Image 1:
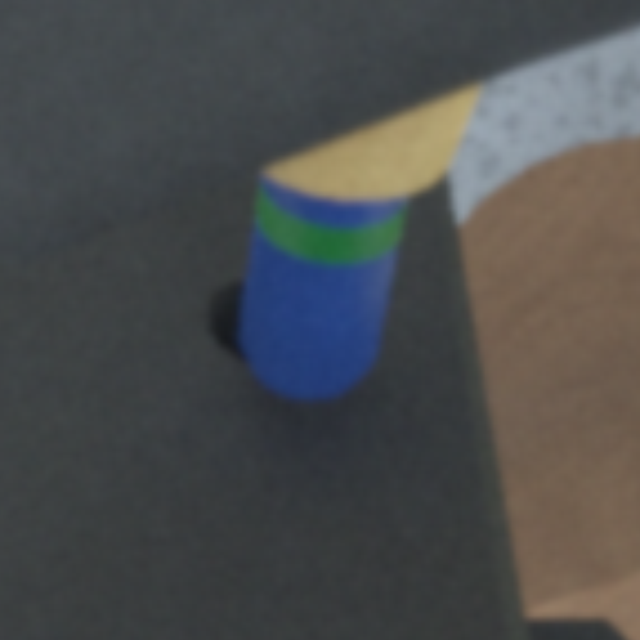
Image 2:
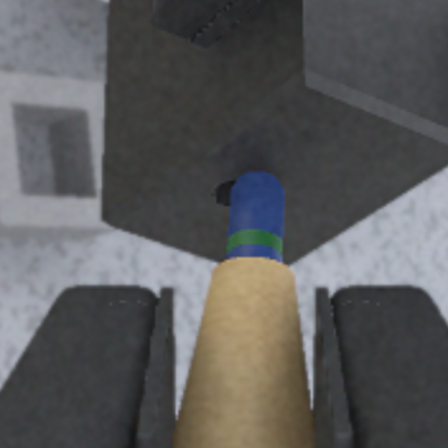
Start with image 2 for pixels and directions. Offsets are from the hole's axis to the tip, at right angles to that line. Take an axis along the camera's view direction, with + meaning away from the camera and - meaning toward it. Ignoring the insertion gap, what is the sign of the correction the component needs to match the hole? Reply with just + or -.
+
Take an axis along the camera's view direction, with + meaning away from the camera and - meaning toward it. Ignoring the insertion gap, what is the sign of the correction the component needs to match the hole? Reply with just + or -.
+
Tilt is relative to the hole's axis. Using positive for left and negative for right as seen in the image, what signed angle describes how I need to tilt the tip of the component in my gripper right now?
3°
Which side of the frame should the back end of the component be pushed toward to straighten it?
Right
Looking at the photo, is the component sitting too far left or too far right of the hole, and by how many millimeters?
Too far right, 1.3 mm
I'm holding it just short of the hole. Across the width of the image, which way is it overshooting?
To the right.
